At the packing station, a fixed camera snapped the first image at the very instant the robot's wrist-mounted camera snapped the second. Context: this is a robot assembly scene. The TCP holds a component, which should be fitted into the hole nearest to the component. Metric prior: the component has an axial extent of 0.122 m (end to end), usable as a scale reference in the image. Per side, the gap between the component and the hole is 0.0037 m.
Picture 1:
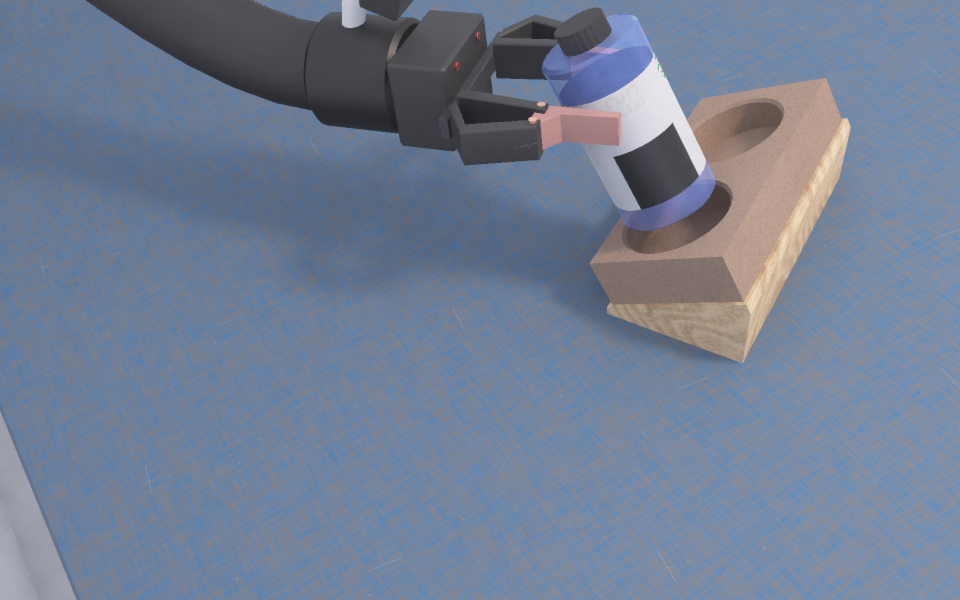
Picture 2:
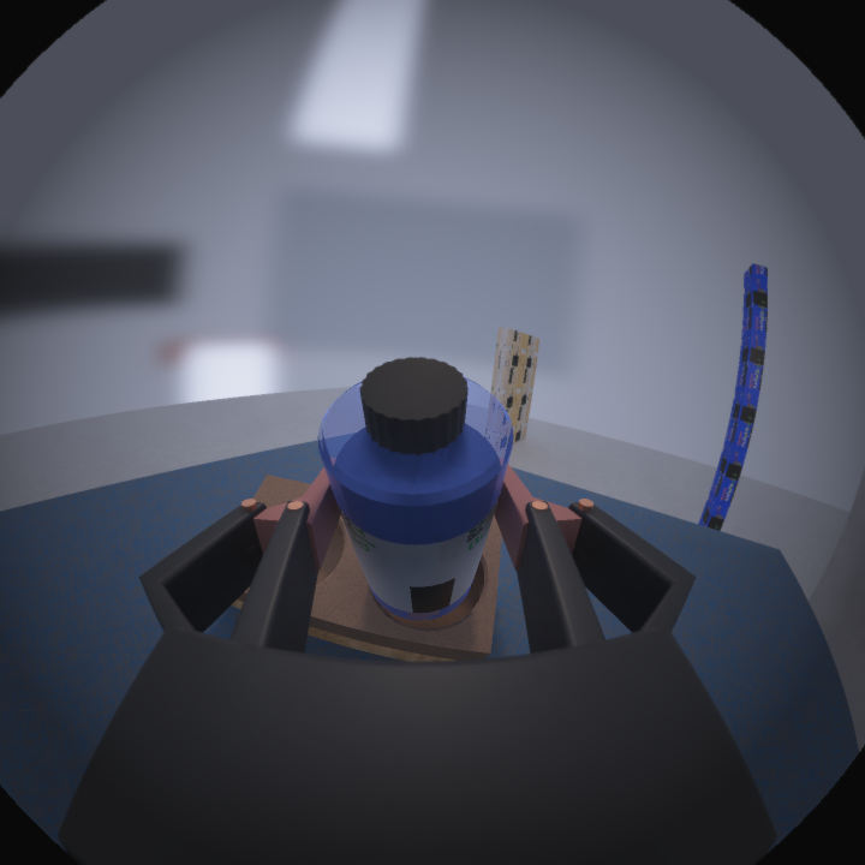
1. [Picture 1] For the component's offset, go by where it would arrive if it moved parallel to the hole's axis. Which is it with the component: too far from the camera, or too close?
Too far from the camera, 5.0 mm.
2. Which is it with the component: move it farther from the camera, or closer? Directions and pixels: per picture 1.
Move it closer to the camera, 5.0 mm.
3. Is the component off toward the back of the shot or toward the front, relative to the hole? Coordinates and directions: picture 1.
Toward the back
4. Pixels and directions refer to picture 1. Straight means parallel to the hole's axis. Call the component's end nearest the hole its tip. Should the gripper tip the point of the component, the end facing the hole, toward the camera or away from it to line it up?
Away from it
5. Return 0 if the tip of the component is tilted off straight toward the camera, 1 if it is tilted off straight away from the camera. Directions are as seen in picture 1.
0
